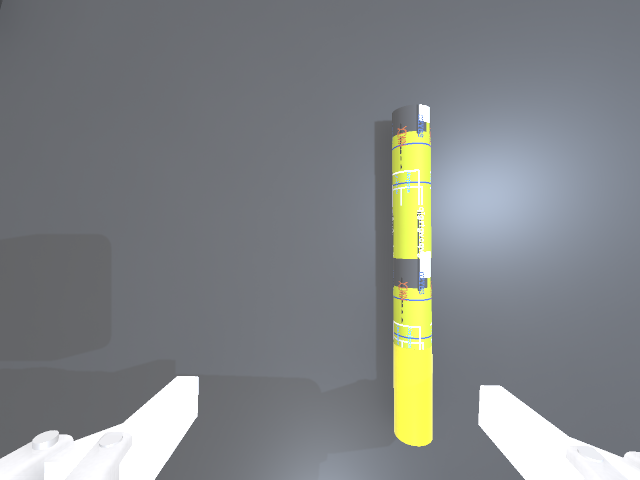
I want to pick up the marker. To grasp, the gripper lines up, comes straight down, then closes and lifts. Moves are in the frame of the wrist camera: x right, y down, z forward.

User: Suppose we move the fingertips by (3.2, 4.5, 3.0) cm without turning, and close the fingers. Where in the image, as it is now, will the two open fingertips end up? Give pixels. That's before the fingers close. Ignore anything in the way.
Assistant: (293, 459) and (512, 466)

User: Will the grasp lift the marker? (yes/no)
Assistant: no

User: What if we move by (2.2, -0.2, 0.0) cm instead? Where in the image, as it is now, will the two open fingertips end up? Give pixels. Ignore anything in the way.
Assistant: (259, 391) and (539, 400)

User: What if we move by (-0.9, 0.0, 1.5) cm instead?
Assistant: (190, 377) and (436, 384)

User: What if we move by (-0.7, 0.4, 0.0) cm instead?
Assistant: (177, 408) and (458, 417)
